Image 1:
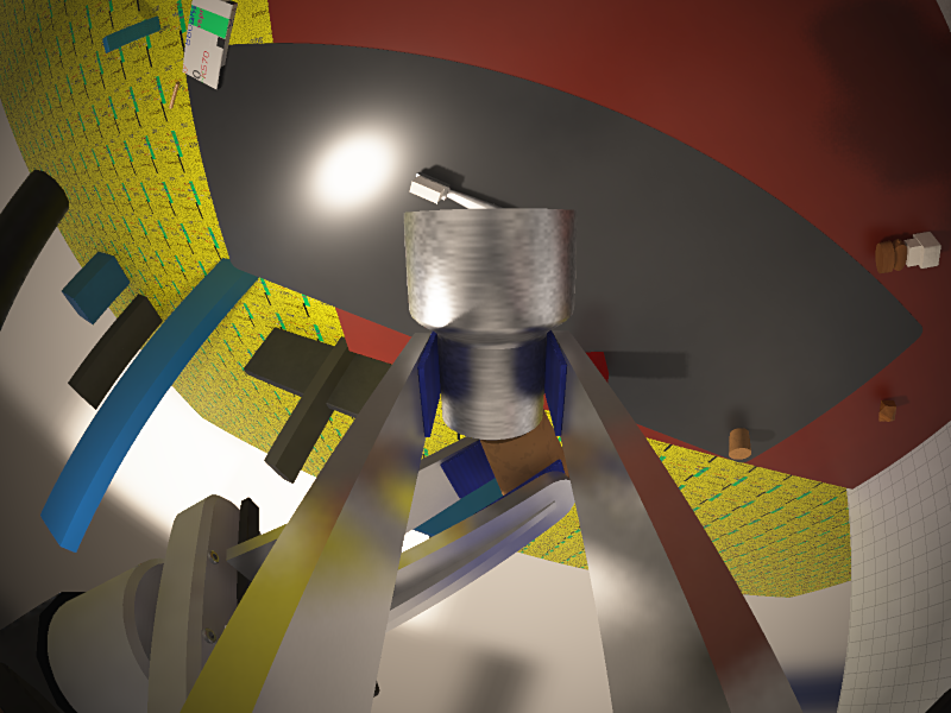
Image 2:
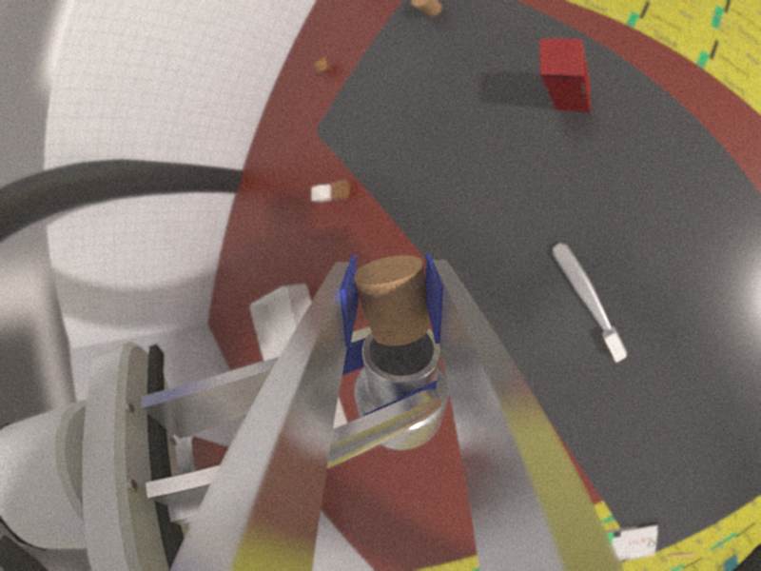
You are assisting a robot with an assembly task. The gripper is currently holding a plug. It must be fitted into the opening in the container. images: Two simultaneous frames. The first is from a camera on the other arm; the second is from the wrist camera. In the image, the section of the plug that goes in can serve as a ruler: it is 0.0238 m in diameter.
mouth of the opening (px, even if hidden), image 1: (492, 413)
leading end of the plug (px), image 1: (510, 421)
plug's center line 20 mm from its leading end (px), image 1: (531, 468)
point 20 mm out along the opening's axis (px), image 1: (492, 466)
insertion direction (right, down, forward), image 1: [-0.02, -0.93, -0.36]
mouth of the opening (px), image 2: (401, 348)
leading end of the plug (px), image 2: (400, 328)
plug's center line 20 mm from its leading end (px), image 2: (390, 281)
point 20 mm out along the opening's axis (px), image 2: (401, 313)
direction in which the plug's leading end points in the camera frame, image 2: [0.22, 0.90, 0.38]
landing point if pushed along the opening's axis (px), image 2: (400, 335)
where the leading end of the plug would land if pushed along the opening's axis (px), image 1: (510, 408)
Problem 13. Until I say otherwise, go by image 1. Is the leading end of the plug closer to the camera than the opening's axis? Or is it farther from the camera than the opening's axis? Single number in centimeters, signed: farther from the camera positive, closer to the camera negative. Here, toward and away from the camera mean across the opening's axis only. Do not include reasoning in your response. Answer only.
0.29
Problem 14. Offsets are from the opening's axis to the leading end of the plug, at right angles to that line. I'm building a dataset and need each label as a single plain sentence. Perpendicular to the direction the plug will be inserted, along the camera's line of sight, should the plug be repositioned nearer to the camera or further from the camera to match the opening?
It should be repositioned nearer to the camera.
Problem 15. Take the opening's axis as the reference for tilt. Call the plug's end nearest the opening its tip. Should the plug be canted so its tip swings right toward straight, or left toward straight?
Right
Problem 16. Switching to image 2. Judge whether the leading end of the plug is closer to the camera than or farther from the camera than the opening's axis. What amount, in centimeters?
farther, 0.61 cm
